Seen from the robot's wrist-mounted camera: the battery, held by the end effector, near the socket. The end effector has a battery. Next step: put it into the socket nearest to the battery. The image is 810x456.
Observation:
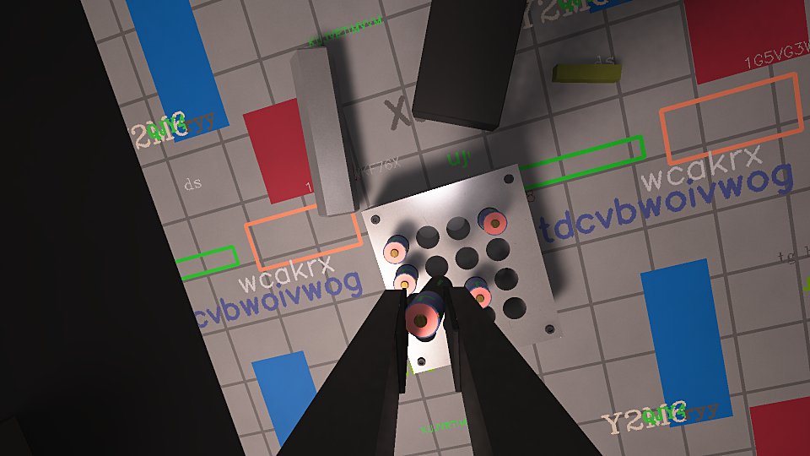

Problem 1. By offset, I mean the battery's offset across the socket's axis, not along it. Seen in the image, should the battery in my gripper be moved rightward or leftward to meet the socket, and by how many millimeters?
Leftward, 0.9 mm

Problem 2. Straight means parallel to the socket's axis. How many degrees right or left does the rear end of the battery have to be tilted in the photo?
8° right.

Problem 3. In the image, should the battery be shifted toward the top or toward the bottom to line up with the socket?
Toward the top

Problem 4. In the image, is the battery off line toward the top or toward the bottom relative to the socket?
Toward the bottom

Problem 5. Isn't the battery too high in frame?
No

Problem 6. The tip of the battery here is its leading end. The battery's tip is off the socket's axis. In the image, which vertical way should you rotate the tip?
Up
